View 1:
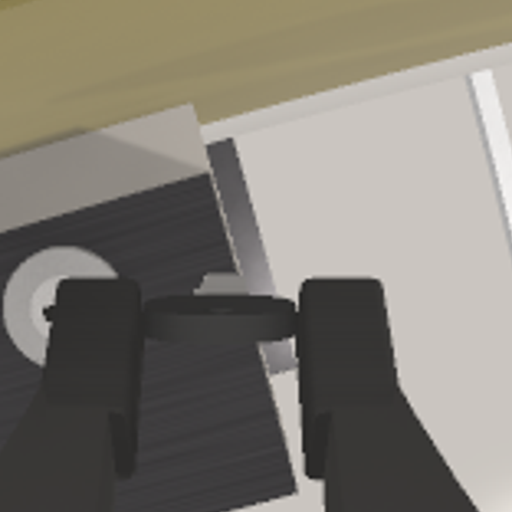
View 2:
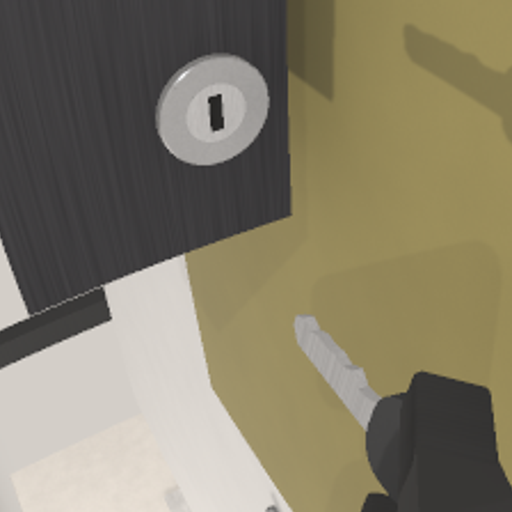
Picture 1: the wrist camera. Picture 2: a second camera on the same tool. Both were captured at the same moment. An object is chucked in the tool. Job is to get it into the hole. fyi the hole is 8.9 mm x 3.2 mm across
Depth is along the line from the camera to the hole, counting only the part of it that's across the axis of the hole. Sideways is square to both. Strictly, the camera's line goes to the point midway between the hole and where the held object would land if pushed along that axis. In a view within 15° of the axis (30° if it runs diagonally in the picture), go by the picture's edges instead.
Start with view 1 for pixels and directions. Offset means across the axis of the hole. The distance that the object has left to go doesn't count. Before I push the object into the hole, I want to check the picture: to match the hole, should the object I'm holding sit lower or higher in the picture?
lower
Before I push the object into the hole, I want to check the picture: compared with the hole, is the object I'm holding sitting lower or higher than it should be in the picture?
higher
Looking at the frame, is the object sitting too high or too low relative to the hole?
Too high
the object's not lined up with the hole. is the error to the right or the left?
to the right
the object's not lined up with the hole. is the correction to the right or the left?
to the left
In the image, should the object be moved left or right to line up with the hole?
Left
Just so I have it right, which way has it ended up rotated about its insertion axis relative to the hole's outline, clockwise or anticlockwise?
Clockwise
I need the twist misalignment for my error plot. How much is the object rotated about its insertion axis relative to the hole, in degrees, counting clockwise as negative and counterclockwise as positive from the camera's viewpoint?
-16°
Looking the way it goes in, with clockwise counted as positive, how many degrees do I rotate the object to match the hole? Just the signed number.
-16
